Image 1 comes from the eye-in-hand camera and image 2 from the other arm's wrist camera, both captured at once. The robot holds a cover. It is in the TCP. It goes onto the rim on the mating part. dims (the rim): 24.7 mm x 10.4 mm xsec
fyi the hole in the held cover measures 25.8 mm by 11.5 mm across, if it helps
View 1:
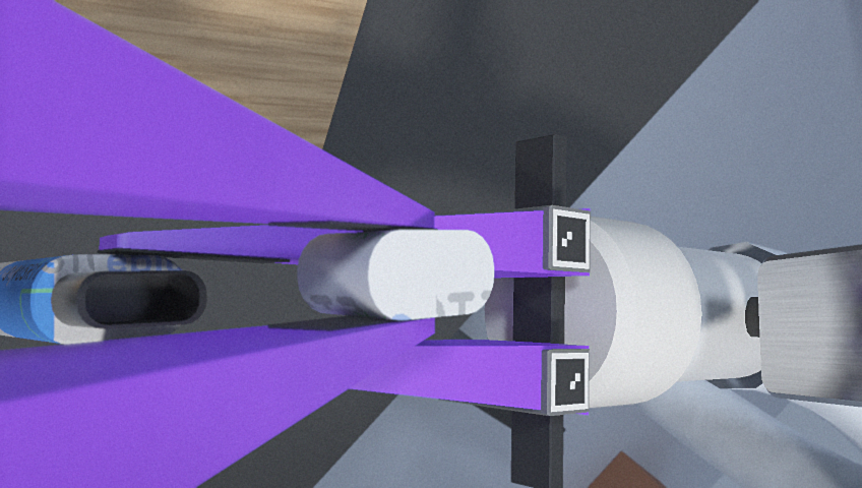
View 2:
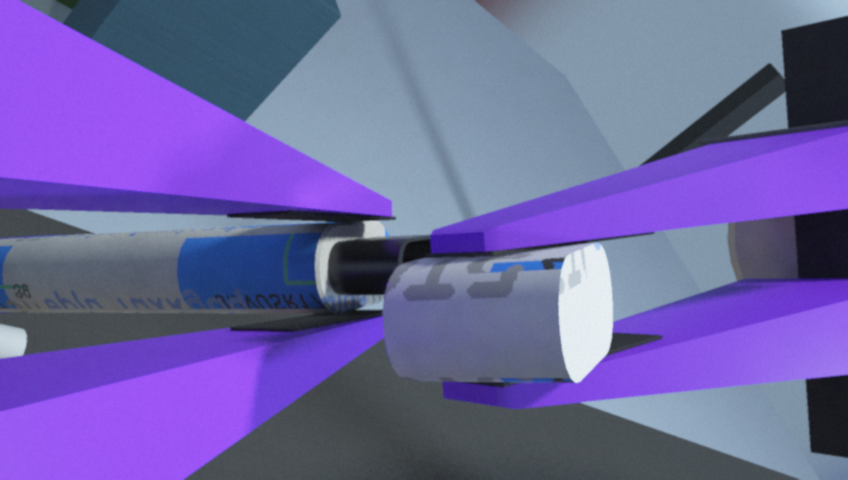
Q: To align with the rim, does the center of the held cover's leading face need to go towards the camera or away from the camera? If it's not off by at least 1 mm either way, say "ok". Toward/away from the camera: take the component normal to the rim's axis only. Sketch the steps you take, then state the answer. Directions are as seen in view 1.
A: View 1: leading end at (360, 272), rim at (145, 298)
View 2: leading end at (430, 312), rim at (426, 263)
Let g be the gap along the axis, d the offset away from view 1's camera, and s the offset downward in view 1
s ≈ -4.3 mm
In view 1 it looks 40.6 mm out along the axis: 0.37 g + 0.93 d + 0.03 s = 40.6
In view 2 it looks 0.3 mm out along the axis: 0.91 g - 0.41 d - 0.03 s = 0.3
Solving: g = 16.9 mm, d = 37.1 mm
Answer: towards
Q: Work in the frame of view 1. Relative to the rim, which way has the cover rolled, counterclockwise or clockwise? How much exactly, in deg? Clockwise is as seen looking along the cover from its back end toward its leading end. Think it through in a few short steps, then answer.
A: Across its leading end, its midline runs from (359, 233) to (361, 311)
Matched to the rim, that would run from (360, 233) to (360, 311)
So it's rolled about 1° counterclockwise
Answer: counterclockwise, 1°
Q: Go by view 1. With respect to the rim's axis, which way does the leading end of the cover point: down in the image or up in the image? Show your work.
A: Leading end at (360, 272)
20 mm back along its center line: (425, 273)
If it were straight, that would be at (425, 269)
The difference has a component of 3.4 px down in the image
At about 5.51 px/mm, that's 3.4 / 5.51 = 0.6 mm
Its back end leans asin(0.6 / 20) = 2° that way, so its leading end points up in the image
Answer: up
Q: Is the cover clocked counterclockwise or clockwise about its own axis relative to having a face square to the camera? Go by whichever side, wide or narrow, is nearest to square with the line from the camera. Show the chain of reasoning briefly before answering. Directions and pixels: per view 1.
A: Across its leading end, its midline runs from (359, 233) to (361, 311)
Square to the camera, that would run from (361, 233) to (359, 311)
So it's rolled about 3° counterclockwise
Answer: counterclockwise
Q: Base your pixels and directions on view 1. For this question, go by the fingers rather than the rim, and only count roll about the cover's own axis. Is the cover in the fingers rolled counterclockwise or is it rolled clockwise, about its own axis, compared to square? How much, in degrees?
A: counterclockwise, 1°
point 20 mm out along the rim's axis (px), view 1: (192, 299)
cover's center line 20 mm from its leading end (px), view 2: (569, 308)
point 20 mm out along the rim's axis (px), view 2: (527, 260)
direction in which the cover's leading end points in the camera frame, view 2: [-0.91, 0.06, 0.42]
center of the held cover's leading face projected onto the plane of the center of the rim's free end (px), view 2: (327, 312)
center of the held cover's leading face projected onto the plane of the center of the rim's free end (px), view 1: (314, 273)
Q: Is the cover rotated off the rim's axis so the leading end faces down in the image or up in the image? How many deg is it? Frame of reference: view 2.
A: down, 2°
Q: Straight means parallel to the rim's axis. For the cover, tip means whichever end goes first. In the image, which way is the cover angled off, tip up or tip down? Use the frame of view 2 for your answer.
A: Tip down
